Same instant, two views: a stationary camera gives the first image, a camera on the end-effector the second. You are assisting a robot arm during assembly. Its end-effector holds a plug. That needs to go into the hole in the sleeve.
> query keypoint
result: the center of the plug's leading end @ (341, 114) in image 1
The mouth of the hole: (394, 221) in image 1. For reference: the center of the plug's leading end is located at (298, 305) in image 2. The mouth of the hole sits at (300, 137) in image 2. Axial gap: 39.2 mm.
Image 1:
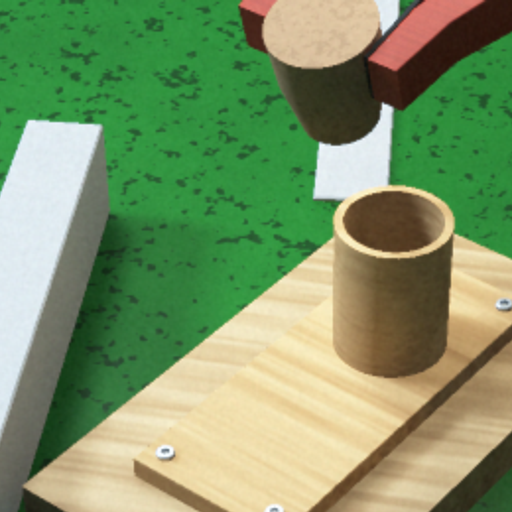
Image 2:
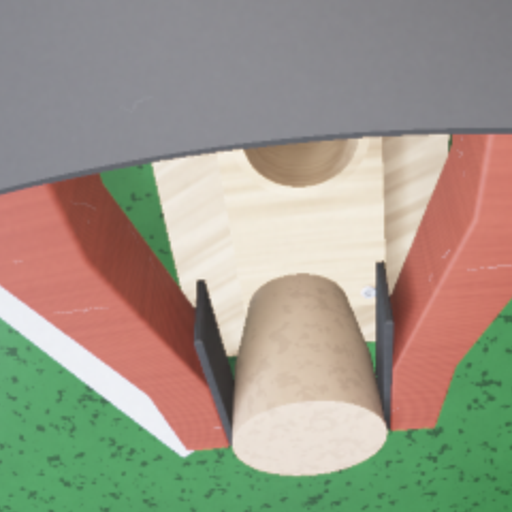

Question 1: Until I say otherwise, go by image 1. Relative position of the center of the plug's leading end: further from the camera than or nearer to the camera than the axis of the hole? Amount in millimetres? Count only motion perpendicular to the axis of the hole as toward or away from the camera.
nearer, 13.1 mm
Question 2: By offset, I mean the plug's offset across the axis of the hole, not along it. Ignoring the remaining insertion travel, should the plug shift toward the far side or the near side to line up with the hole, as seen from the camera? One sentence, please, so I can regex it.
It should shift toward the far side.
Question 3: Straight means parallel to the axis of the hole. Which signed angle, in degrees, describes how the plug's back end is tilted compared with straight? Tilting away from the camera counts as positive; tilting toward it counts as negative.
-14.1°
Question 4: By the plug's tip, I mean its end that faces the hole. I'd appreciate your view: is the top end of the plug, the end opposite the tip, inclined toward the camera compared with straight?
Yes
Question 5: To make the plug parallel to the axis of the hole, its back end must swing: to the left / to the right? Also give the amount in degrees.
right, 9.1°
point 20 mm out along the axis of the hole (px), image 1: (396, 153)
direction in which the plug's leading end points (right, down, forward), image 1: [0.15, 0.53, 0.83]
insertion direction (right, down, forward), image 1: [-0.01, 0.72, 0.69]
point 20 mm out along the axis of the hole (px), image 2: (302, 173)
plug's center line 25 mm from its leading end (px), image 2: (308, 421)
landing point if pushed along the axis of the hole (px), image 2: (294, 210)
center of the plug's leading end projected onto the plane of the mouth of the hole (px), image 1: (339, 252)
